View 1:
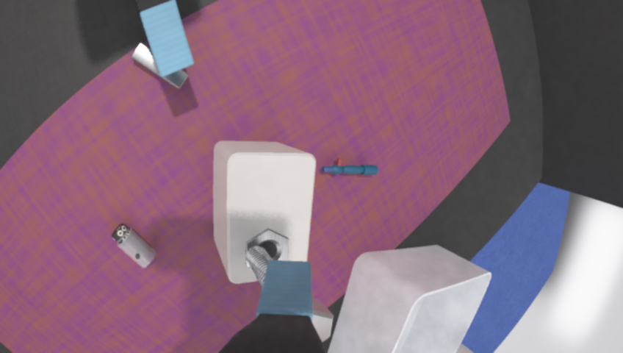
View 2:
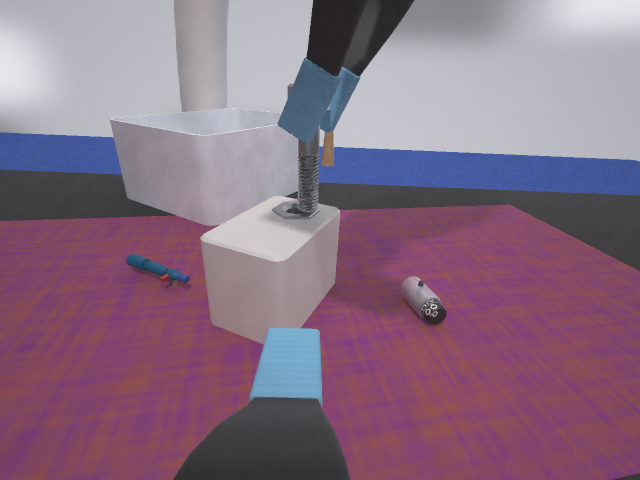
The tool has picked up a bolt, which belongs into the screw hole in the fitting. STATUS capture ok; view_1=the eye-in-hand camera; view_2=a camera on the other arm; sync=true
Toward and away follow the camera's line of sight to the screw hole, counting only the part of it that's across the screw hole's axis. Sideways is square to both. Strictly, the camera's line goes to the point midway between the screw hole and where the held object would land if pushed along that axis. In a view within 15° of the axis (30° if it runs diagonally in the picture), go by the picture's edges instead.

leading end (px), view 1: (255, 255)
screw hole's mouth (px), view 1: (268, 252)
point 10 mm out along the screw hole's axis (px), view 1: (274, 261)
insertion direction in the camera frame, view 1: [-0.45, -0.23, 0.87]
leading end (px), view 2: (307, 208)
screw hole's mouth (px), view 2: (296, 208)
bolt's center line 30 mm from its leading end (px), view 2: (308, 156)
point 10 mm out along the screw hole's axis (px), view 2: (296, 192)
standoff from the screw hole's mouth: 2 mm
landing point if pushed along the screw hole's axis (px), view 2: (307, 211)
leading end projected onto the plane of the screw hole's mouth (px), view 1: (254, 253)
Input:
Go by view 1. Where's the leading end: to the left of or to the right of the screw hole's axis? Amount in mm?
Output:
left, 7 mm
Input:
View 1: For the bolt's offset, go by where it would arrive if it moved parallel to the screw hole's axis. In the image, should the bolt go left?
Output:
No
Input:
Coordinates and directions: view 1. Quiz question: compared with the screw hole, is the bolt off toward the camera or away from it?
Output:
Toward it
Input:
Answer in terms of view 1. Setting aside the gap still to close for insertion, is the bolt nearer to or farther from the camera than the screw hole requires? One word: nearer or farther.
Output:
nearer
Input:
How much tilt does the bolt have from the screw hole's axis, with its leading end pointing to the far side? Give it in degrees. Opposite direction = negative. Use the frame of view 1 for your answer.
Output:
0.2
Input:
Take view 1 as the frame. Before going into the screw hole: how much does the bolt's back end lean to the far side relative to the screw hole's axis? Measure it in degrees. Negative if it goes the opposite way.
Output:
-0.2
